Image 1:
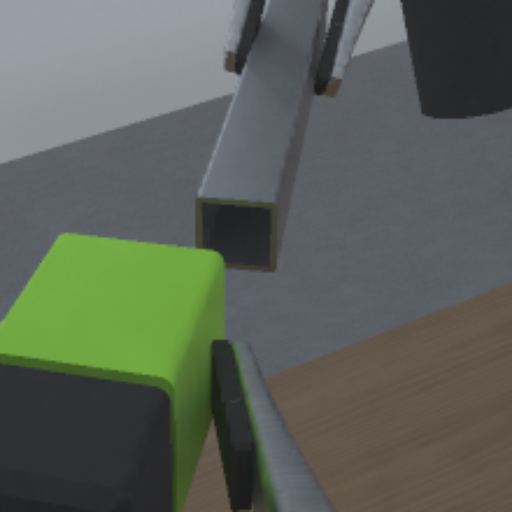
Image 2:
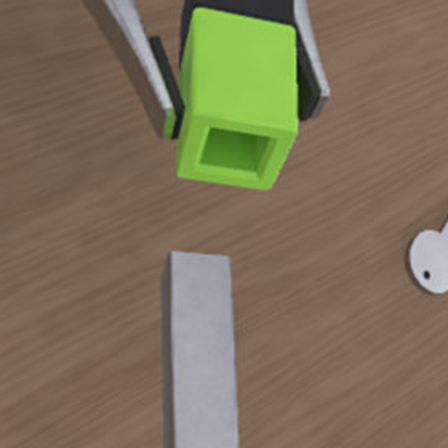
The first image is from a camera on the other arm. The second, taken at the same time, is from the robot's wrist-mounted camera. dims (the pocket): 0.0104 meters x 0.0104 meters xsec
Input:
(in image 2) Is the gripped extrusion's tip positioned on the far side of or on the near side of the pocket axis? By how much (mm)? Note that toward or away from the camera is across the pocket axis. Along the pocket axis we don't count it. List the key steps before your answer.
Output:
Image 2: tip at (194, 269), pocket at (234, 155)
Image 1: tip at (236, 235), pocket at (142, 312)
Let g be the gap along the axis, d the offset away from image 2's camera, and s the offset to the right in image 2
s ≈ -6.2 mm
In image 2 it looks 17.8 mm out along the axis: 0.8 g + 0.59 d + 0.02 s = 17.8
In image 1 it looks 13.3 mm out along the axis: 0.62 g - 0.77 d - 0.15 s = 13.3
Solving: g = 21.5 mm, d = 1.2 mm
Answer: 1.2 mm to the far side

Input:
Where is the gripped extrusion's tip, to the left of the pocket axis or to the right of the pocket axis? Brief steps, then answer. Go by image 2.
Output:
Tip at (194, 269), pocket at (234, 155)
Gap along the axis ≈ 21.3 mm
Pushed straight in, it lands at (197, 158)
Its miss has a component of 36.4 px left
Scale that way ≈ 5.85 px/mm
Offset = 36.4 / 5.85 = 6.2 mm
Answer: left

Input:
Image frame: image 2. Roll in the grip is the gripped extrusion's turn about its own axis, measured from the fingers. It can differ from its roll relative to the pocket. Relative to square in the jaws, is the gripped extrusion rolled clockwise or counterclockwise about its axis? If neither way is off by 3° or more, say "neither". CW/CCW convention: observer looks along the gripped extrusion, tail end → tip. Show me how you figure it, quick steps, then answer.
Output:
Across its tip, its midline runs from (164, 266) to (224, 271)
Square in the fingers, that would run from (164, 270) to (225, 268)
So it's rolled about 12° clockwise
Answer: clockwise

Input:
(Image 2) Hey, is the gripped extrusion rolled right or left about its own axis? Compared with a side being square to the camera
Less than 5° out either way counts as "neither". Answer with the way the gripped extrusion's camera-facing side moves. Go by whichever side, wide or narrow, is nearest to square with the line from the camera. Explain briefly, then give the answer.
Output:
Across its tip, its midline runs from (164, 266) to (224, 271)
Square to the camera, that would run from (164, 269) to (225, 268)
So it's rolled about 11° right
Answer: right

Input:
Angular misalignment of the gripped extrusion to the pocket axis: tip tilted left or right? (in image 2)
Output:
left

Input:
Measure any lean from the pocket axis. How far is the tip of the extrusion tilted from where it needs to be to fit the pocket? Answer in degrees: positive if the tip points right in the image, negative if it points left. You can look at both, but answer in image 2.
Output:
-3°
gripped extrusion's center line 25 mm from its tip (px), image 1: (262, 141)
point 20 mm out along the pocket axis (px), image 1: (186, 218)
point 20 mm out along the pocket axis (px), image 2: (233, 259)
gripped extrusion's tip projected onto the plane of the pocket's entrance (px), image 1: (196, 337)
